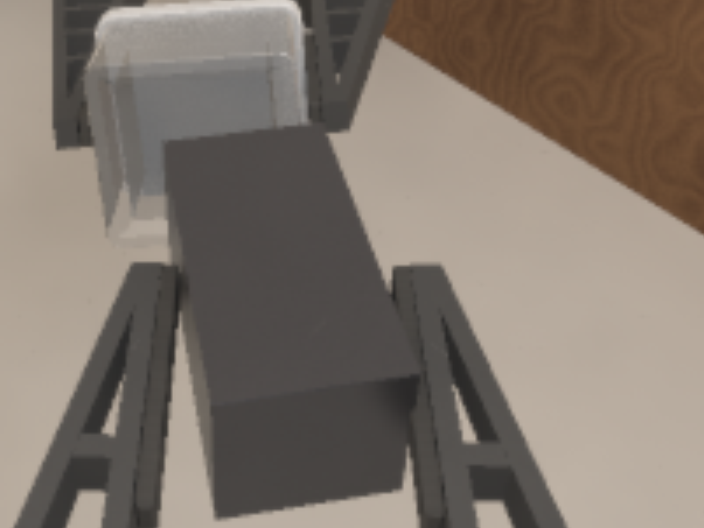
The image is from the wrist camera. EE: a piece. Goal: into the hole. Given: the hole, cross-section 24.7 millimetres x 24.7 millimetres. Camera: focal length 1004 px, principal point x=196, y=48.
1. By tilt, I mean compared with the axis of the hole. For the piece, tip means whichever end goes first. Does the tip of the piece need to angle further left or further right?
Further right
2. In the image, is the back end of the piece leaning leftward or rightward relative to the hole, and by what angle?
Rightward, 14.0°
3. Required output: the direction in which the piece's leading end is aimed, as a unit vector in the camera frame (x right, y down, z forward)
[-0.15, -0.58, 0.80]
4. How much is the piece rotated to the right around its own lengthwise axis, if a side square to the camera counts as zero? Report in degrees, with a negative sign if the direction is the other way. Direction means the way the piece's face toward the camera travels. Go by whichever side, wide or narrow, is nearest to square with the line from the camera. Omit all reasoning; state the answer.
10.6
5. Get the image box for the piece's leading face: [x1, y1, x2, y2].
[161, 121, 322, 253]
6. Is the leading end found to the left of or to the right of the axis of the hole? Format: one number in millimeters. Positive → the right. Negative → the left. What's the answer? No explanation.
7.6
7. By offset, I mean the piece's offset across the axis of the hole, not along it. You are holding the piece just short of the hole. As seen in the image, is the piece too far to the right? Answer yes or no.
Yes
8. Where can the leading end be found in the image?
x=243, y=190
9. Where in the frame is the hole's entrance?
x=197, y=155
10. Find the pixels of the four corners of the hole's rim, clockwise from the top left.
x=111, y=90, x=268, y=79, x=280, y=218, x=131, y=226
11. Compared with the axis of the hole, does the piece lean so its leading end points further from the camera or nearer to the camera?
nearer
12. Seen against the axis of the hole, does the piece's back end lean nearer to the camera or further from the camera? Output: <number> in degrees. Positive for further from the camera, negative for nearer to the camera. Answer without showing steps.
14.3
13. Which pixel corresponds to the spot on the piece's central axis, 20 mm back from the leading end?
x=270, y=293
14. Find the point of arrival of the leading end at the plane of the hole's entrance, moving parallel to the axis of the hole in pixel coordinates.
x=245, y=156
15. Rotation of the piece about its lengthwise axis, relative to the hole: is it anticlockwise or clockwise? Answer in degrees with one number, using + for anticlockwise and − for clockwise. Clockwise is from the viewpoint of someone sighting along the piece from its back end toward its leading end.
-3.6
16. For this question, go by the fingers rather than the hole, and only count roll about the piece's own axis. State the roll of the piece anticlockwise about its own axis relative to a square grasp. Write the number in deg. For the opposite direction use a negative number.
-1.7
